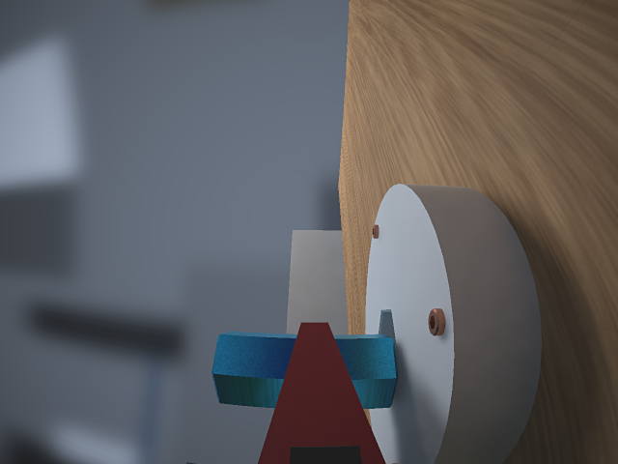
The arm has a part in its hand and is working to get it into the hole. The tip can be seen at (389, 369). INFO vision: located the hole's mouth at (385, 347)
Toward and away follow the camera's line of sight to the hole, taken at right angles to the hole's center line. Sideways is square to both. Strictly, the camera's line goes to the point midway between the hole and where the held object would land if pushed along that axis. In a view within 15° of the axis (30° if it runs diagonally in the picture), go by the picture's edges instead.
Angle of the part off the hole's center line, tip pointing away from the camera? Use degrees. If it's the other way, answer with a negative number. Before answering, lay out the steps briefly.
If it were straight, the part would be seen about 77° from end-on
It's seen about 77° from end-on
Its rear end leans 77 - 77 = 0°
So: 0

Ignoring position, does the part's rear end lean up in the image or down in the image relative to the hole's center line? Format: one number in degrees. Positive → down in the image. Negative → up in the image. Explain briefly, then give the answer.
Tip at (389, 369)
50 mm back along its center line: (258, 368)
If it were straight, that would be at (258, 369)
The difference has a component of 0.9 px up in the image
At about 2.54 px/mm, that's 0.9 / 2.54 = 0.4 mm
Its rear end leans asin(0.4 / 50) = 0° that way
So: 0

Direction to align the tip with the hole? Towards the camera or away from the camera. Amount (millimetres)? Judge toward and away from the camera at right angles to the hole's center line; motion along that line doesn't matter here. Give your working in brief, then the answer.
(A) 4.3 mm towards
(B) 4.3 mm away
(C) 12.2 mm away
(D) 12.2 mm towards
Tip at (389, 369), hole at (385, 347)
Gap along the axis ≈ 1.8 mm
Pushed straight in, it lands at (393, 369)
Its miss has a component of 7.1 px towards the camera
Scale that way ≈ 0.58 px/mm
Offset = 7.1 / 0.58 = 12.2 mm
So: C

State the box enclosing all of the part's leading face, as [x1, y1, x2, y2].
[381, 336, 397, 403]

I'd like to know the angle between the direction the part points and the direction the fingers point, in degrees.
92°

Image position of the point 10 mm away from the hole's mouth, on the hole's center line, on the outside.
(362, 348)

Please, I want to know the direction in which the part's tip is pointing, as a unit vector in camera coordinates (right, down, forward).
[1.00, 0.01, -0.03]

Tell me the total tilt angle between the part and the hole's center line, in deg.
1°
